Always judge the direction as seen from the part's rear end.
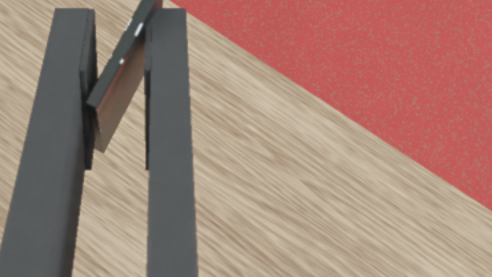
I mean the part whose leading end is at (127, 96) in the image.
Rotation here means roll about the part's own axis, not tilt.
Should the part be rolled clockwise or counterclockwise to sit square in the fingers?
Counterclockwise
